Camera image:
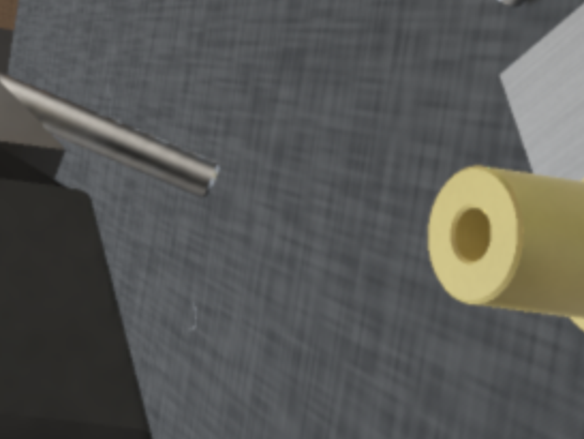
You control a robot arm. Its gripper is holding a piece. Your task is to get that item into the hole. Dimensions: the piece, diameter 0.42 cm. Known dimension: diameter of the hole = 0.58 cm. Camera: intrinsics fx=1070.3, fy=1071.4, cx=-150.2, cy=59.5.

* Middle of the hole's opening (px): (470, 233)
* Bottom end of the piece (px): (212, 181)
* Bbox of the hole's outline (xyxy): [452, 207, 488, 260]
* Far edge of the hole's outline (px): (452, 231)
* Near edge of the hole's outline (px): (488, 236)
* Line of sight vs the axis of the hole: 54 degrees
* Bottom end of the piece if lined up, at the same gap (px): (212, 198)
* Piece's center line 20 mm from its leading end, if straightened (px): (29, 156)
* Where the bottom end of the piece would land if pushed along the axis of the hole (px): (469, 217)

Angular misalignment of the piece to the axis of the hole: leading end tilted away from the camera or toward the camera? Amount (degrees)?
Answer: Toward, 20 degrees

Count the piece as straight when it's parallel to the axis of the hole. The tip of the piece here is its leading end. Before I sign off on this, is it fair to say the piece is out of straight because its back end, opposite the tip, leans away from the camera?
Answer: Yes

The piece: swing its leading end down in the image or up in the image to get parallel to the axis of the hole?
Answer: Up

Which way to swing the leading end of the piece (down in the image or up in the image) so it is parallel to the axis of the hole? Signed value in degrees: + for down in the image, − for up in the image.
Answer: -16
